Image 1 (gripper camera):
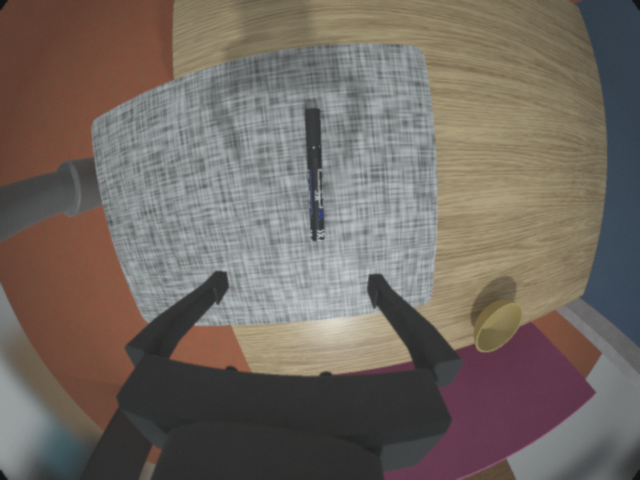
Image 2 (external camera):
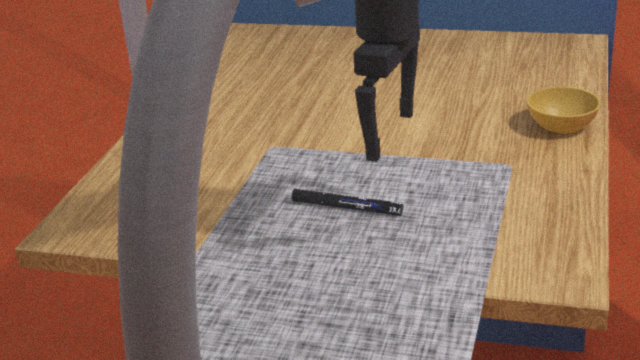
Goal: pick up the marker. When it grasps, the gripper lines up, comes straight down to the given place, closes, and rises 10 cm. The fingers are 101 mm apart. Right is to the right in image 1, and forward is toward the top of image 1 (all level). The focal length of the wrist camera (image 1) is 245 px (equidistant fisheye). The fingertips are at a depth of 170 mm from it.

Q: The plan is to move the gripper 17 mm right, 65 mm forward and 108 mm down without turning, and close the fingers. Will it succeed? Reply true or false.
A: true

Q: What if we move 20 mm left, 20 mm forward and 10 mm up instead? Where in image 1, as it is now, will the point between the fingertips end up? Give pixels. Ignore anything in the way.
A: (263, 261)

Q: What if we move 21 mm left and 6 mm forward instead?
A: (266, 274)
